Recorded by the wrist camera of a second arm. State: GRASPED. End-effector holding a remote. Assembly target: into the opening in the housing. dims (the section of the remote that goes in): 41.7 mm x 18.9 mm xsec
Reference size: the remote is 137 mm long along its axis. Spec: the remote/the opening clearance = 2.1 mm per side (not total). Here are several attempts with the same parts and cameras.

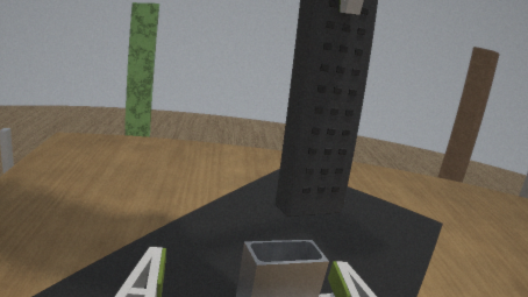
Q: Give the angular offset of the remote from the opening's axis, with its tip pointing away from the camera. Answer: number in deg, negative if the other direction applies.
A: -1

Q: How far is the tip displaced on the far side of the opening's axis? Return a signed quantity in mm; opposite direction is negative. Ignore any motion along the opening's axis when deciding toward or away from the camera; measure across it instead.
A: 5.8

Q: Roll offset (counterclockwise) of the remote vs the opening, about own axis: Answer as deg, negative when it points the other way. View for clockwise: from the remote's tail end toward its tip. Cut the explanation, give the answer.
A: 5

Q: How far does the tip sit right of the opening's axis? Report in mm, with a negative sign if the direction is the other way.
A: 8.1

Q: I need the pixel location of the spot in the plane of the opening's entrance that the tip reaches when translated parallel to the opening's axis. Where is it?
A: (299,249)

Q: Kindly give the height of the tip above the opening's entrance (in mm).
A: 30.6

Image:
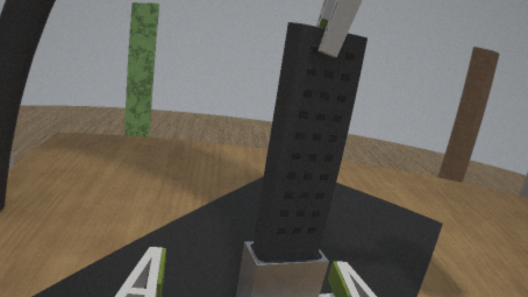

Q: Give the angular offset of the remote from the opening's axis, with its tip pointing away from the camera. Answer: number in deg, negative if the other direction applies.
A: 0

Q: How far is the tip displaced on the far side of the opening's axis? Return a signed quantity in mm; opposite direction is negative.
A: -0.6

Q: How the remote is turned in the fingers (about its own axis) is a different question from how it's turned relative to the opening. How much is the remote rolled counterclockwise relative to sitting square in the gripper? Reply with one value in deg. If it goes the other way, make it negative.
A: 15

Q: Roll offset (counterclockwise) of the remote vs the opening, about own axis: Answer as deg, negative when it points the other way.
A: 0

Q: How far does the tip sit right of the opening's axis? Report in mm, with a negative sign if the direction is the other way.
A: -1.2

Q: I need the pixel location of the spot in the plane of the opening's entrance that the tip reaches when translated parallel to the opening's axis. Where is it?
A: (284,251)

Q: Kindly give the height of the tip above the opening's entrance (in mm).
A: 3.7

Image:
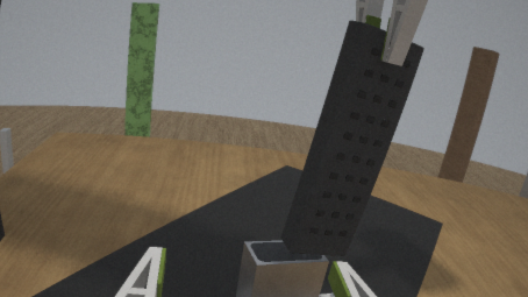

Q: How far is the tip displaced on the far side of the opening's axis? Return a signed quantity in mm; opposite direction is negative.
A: -3.3

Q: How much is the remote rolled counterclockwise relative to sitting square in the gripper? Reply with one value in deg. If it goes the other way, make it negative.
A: 0

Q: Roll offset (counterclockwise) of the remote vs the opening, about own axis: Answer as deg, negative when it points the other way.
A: 0

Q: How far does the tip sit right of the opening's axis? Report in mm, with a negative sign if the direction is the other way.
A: 16.2

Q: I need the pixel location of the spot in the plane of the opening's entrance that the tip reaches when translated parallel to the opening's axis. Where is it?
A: (310,259)

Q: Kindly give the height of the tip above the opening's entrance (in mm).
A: 9.5

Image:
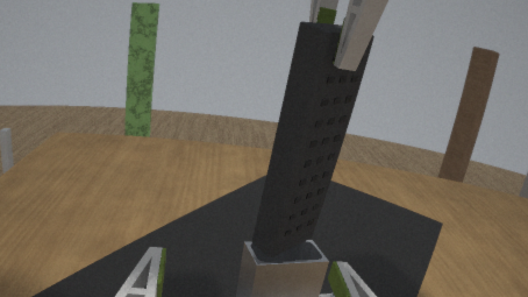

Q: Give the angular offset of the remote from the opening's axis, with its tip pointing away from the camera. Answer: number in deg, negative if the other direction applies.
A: 9

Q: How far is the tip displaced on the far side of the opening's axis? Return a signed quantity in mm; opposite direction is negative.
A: 1.7

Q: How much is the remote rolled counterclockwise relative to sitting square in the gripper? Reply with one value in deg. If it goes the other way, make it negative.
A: 26

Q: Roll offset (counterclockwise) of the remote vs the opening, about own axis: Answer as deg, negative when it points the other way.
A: 26

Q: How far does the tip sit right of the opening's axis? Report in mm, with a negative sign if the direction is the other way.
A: -4.1

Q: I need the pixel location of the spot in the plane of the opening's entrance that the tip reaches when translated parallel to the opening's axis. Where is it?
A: (280,248)

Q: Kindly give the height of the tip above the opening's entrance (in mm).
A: 6.8

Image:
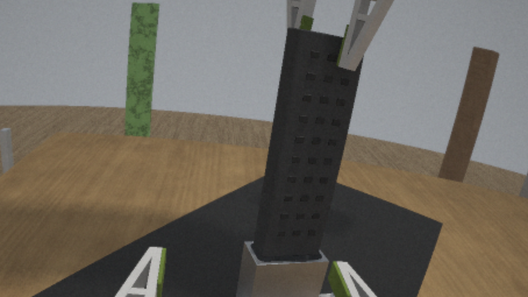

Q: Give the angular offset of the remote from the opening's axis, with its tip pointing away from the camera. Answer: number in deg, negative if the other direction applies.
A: 0

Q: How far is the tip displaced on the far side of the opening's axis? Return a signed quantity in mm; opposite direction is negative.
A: 1.7

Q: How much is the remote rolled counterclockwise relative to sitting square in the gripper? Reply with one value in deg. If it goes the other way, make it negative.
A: -30

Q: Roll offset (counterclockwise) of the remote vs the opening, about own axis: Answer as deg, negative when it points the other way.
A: 0

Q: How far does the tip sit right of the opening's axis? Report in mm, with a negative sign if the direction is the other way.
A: -0.8

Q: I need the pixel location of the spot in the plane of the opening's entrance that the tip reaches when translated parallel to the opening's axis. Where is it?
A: (285,249)

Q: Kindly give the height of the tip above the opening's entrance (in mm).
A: 0.8

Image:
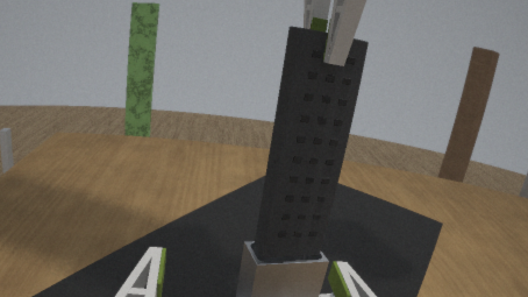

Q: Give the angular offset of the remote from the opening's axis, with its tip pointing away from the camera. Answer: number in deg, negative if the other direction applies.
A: 0

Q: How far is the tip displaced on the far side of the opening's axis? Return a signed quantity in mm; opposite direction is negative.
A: 0.0

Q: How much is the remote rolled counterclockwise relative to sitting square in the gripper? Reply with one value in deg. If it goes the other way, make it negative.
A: 0

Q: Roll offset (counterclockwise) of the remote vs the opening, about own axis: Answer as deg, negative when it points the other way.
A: 0

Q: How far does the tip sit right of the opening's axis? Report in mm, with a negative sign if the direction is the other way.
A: 0.0

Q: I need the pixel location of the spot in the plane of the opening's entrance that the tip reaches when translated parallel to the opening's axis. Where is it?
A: (286,251)

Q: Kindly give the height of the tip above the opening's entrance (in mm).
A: 1.5

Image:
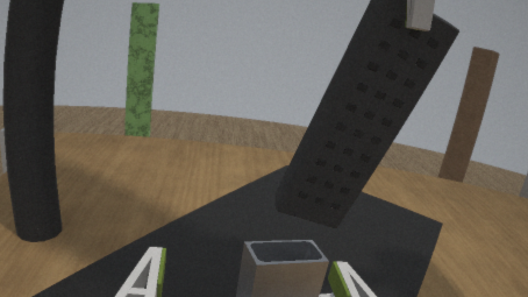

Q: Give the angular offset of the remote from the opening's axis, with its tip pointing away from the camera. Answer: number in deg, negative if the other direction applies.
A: 12

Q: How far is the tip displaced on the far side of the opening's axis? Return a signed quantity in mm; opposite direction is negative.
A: -1.6

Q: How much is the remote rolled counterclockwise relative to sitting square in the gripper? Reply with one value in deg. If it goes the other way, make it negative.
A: 3

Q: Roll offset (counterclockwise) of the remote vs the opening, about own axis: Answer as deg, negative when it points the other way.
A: -15

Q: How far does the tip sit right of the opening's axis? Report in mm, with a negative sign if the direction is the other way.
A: 6.5

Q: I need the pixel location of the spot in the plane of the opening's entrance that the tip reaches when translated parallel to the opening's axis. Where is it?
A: (296,254)

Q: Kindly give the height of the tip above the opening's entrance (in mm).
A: 31.9

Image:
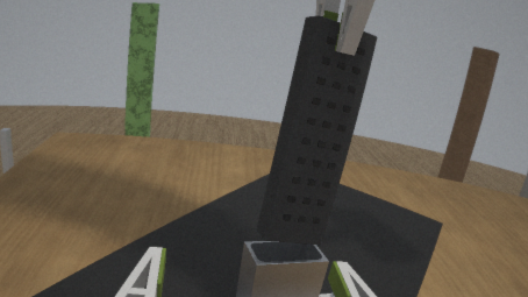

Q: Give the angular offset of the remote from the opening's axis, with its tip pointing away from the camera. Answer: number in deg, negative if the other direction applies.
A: -8

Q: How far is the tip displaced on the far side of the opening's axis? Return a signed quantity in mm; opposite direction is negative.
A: 2.8

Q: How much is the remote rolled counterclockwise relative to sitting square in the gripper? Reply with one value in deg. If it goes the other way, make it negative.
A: 0

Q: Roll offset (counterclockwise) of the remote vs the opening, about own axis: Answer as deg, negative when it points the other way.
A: 0

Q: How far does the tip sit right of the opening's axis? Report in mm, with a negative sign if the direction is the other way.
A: -0.5

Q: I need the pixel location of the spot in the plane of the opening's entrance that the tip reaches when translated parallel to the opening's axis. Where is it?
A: (286,248)

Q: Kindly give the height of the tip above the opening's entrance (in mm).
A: 8.9
